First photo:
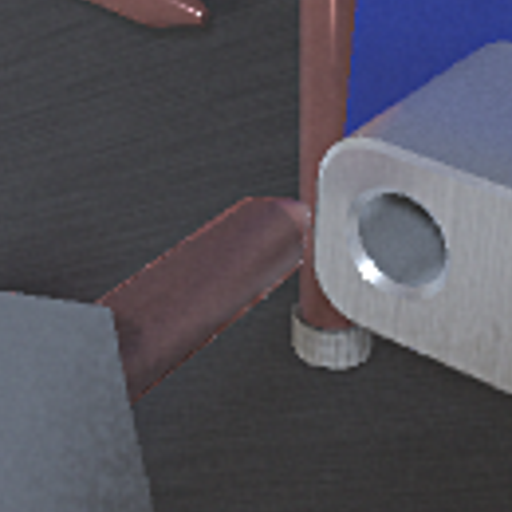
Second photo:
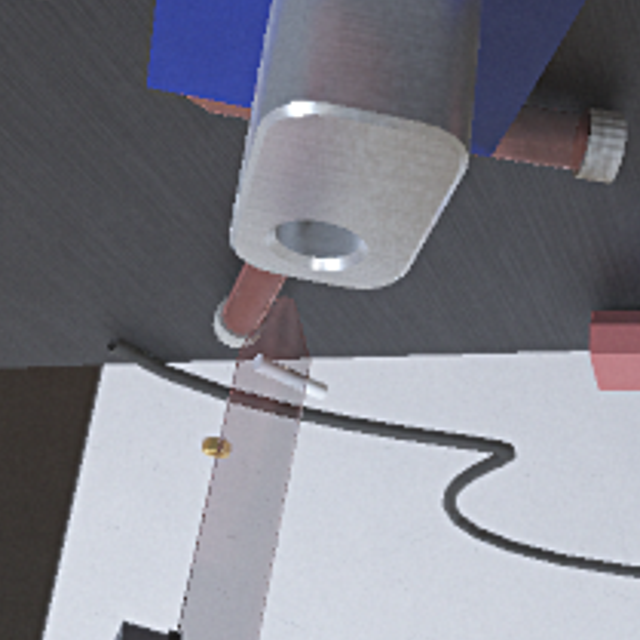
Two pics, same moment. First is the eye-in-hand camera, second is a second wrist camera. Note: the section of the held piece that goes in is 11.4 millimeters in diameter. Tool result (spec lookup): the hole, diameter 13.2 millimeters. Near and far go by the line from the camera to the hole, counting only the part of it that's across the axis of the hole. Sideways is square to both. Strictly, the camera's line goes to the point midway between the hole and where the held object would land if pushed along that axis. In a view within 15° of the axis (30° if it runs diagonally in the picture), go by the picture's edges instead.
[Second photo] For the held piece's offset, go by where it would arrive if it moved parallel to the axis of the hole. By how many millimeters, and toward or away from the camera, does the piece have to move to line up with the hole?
12.0 mm toward the camera.

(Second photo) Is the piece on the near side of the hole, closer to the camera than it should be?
No

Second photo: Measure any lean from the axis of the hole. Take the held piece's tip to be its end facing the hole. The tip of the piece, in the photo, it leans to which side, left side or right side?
right

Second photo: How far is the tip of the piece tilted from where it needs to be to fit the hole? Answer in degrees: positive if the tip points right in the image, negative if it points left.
+2°

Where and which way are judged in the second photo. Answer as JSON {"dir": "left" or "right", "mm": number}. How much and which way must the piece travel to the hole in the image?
{"dir": "right", "mm": 3.3}

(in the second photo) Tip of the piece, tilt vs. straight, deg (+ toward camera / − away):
-4°

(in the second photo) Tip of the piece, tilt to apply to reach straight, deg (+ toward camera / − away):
4°
